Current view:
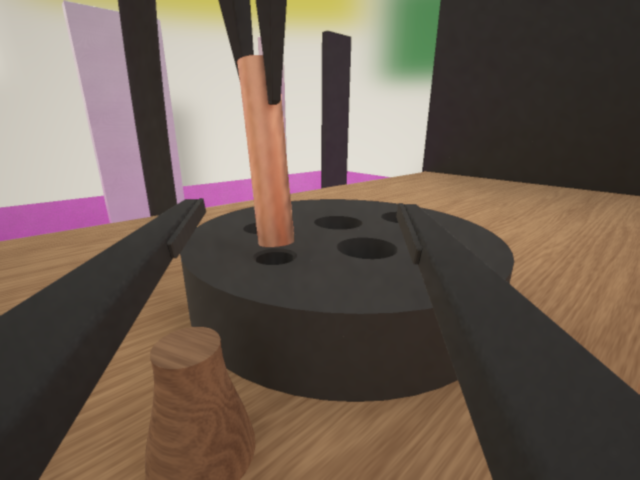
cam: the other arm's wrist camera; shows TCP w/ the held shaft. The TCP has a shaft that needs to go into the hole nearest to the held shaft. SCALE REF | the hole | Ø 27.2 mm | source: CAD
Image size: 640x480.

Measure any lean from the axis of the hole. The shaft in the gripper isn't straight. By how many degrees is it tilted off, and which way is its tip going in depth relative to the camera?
7°, tip toward the camera

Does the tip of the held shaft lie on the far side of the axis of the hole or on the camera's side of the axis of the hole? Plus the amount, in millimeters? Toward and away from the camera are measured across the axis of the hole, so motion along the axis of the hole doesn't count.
Camera's side, 3 mm

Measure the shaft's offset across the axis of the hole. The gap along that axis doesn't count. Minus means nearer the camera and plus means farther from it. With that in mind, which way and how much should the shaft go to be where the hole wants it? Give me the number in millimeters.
+3 mm

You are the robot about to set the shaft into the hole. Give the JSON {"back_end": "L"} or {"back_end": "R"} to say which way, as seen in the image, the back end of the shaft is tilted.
{"back_end": "L"}

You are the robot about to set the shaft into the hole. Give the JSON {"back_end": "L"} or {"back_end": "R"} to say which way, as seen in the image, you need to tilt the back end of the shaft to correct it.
{"back_end": "R"}

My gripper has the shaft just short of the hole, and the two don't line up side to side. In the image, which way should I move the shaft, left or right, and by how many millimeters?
Left, 2 mm

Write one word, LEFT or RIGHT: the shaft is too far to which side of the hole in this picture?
RIGHT

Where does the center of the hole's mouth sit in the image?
(275, 256)

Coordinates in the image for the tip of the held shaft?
(276, 242)

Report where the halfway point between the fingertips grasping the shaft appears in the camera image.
(263, 108)

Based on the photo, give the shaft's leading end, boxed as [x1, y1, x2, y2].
[258, 238, 294, 246]

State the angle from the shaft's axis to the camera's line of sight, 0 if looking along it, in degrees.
77 deg

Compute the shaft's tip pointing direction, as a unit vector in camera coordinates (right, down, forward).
[0.07, 0.97, 0.23]

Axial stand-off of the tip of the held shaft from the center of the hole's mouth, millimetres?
11 mm

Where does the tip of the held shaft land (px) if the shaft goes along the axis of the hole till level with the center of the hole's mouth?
(277, 257)

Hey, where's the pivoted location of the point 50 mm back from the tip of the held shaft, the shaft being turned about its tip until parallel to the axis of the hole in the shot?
(273, 168)

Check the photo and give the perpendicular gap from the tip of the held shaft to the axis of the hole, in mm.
3 mm
